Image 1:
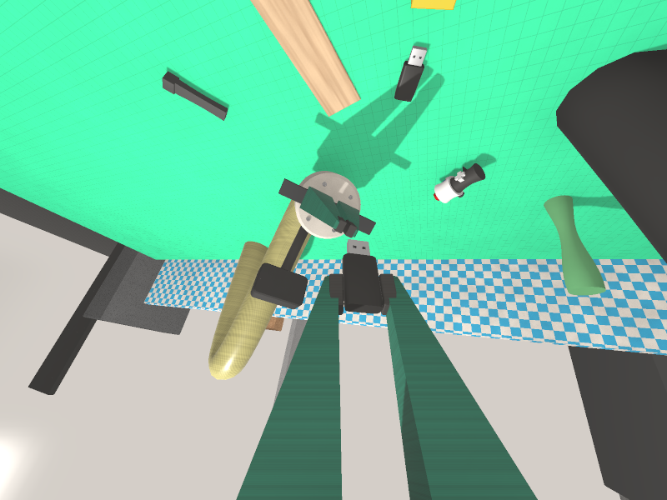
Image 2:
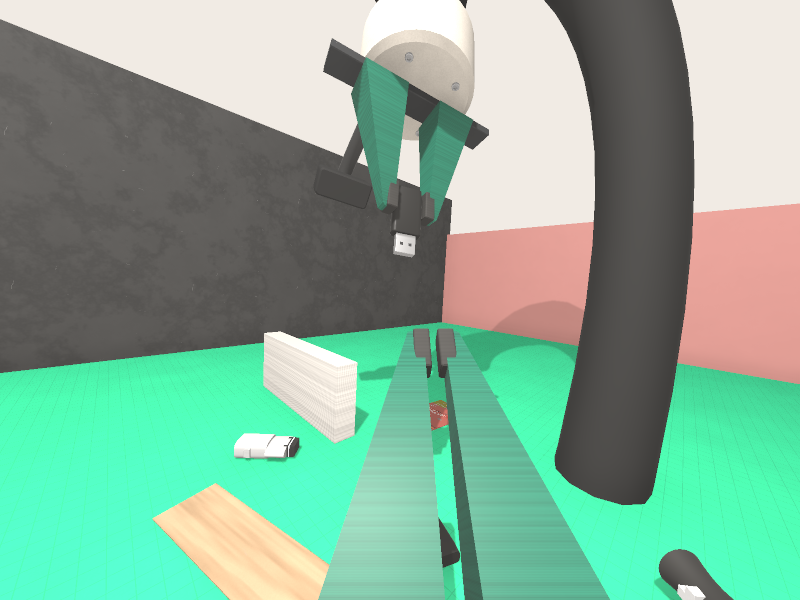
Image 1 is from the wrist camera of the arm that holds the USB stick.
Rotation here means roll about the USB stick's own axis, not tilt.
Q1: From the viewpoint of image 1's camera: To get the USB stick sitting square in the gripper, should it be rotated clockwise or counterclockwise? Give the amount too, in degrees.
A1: counterclockwise, 11°
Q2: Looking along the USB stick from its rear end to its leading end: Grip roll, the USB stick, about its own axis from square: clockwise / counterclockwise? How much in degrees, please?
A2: clockwise, 11°
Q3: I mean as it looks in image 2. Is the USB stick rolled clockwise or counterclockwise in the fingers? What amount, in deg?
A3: counterclockwise, 11°
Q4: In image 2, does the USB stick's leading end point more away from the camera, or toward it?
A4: toward
